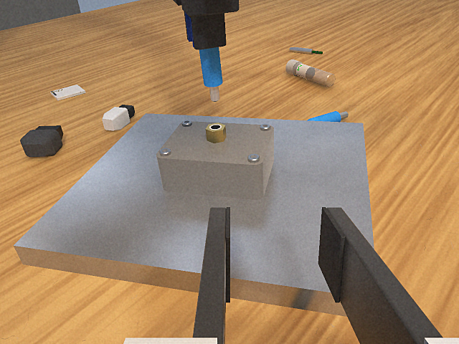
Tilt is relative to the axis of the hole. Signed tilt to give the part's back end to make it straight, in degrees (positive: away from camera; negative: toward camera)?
+4°
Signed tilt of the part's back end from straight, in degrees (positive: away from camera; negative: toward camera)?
-4°
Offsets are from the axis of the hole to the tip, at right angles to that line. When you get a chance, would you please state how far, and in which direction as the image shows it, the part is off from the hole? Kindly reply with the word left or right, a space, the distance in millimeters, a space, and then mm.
right 1.5 mm
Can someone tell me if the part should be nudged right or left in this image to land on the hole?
It should be nudged left.
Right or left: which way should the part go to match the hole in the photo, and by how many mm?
Left, 1.5 mm
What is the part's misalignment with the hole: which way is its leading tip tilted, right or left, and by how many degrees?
Right, 2 degrees
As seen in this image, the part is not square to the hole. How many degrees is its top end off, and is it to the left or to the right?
2 degrees, to the left
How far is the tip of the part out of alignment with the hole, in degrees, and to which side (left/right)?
2 degrees, right
